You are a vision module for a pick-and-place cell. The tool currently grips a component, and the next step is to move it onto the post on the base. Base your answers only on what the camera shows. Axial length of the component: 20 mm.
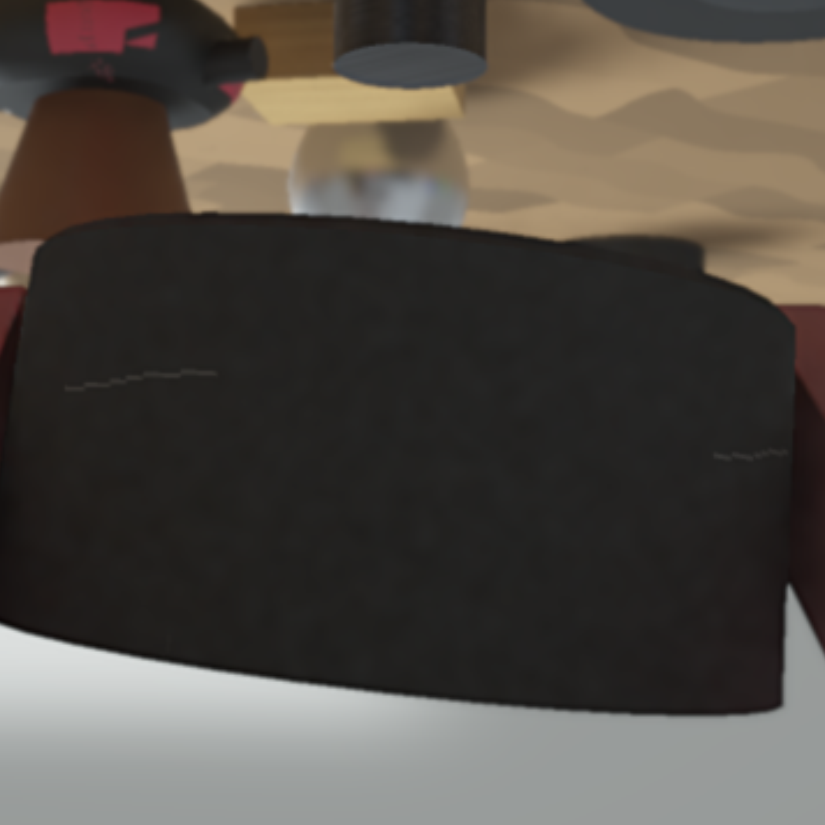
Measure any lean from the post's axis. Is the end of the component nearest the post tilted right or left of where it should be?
right
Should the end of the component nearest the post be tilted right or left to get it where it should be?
left
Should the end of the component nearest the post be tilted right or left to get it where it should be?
left
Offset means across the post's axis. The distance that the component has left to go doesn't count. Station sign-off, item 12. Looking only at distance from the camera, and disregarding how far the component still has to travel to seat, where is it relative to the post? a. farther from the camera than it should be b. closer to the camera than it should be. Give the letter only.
a
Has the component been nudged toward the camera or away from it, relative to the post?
Away from it
